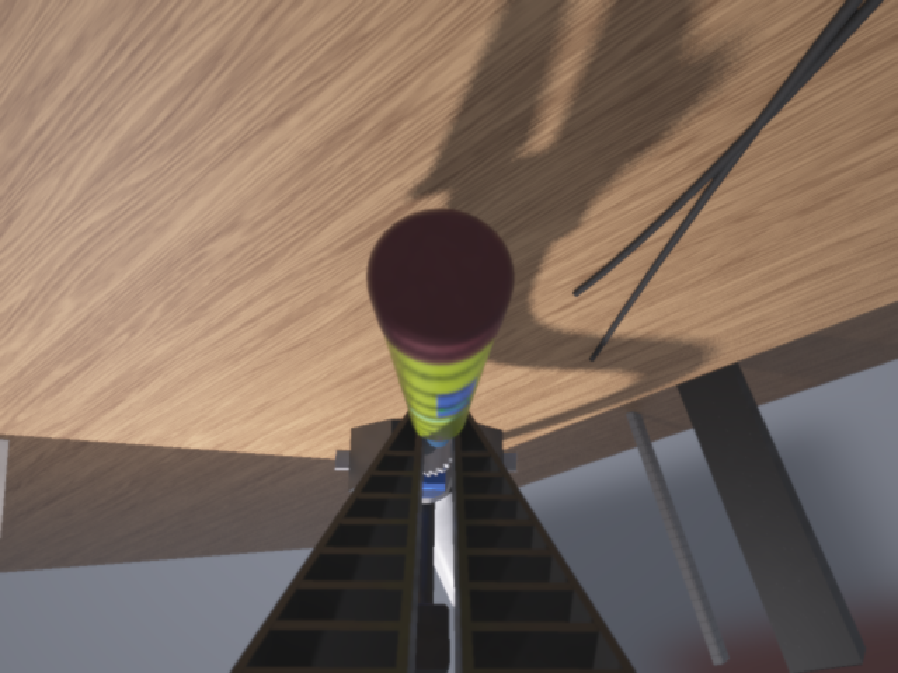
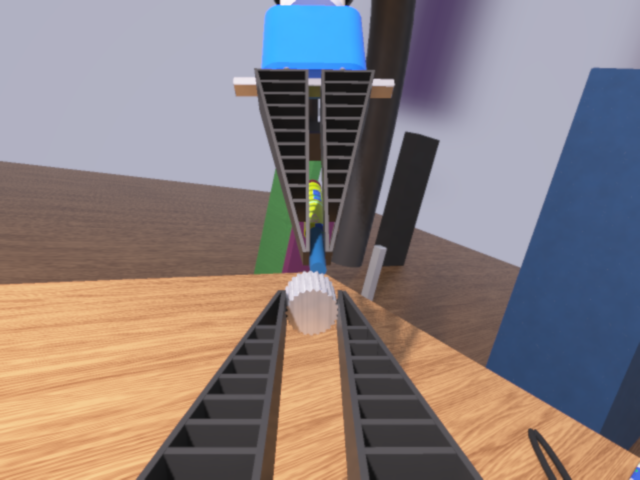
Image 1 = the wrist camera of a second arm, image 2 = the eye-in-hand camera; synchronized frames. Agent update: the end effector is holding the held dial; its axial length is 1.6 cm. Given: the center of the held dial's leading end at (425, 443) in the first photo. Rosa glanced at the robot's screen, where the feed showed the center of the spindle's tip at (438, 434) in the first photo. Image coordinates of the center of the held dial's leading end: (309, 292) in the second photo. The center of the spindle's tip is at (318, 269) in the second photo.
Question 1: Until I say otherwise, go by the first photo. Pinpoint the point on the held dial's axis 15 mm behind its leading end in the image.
(428, 447)
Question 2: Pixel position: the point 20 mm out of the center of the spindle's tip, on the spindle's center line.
(438, 440)
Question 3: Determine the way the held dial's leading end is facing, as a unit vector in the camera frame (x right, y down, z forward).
[-0.04, -0.28, -0.96]
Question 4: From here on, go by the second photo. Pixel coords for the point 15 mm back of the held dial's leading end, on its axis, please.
(312, 312)
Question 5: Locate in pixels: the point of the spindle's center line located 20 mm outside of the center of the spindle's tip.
(319, 291)
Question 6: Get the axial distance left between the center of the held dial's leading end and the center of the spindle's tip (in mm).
22 mm
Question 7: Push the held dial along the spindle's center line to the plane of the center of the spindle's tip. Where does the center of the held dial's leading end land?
(309, 268)
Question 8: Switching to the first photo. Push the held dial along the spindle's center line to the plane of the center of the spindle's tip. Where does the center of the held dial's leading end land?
(424, 436)
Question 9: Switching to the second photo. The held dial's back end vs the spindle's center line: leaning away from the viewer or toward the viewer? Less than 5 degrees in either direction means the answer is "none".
none
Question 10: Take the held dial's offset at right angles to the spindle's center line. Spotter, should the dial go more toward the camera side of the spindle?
No
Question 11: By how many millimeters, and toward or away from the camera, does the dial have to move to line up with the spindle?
1 mm away from the camera.
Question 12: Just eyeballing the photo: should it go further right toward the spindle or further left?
It should go further right.
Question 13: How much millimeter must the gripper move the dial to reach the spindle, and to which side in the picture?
4 mm to the right
